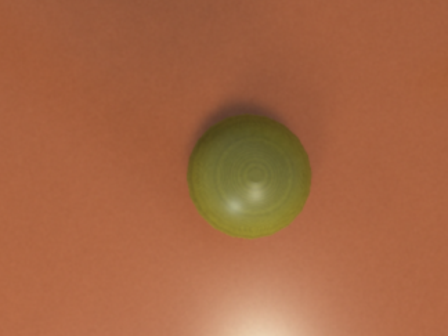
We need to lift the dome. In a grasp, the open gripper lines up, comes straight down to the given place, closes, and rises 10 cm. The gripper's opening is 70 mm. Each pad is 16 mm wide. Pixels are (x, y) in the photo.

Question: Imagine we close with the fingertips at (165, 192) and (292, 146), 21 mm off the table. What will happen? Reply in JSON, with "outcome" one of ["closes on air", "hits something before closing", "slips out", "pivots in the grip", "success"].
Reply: {"outcome": "hits something before closing"}
